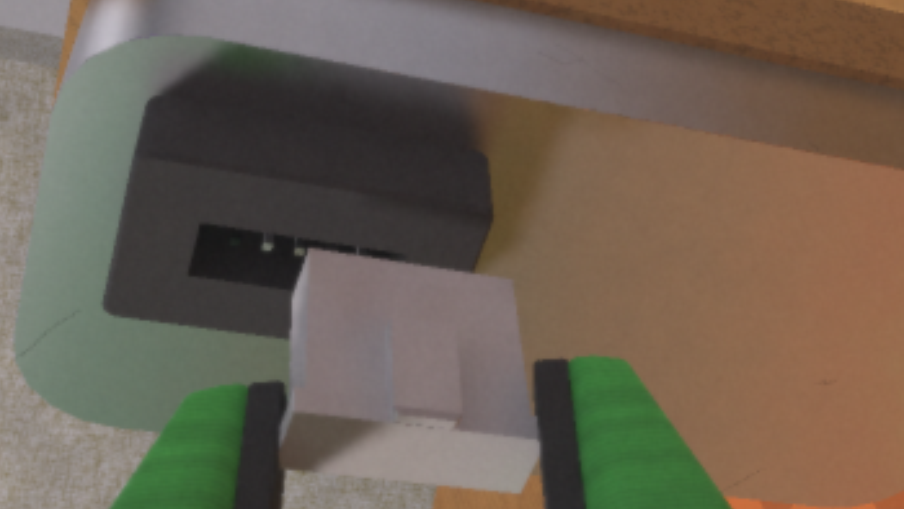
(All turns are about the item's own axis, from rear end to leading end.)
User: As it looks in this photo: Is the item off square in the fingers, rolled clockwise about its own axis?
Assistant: yes

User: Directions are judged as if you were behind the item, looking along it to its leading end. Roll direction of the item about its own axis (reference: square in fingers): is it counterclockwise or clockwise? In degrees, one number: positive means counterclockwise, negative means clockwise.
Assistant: -20
